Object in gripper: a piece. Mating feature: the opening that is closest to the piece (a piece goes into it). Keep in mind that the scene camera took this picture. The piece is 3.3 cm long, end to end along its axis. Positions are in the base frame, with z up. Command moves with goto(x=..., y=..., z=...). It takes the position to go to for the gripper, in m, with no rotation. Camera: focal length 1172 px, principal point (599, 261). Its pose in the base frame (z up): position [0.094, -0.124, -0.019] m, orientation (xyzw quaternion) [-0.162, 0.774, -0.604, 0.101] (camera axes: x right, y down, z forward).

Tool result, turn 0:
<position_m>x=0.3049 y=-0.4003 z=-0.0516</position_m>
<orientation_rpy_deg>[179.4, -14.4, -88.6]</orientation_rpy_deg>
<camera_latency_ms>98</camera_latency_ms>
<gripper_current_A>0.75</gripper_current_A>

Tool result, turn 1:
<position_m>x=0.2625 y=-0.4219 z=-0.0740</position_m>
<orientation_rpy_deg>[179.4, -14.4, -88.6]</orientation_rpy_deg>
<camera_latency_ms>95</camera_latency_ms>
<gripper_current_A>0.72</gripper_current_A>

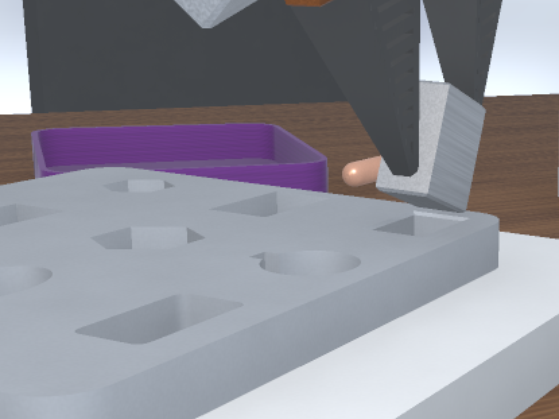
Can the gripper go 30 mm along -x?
goto(x=0.2325, y=-0.4219, z=-0.0740)

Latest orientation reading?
[179.4, -14.4, -88.6]
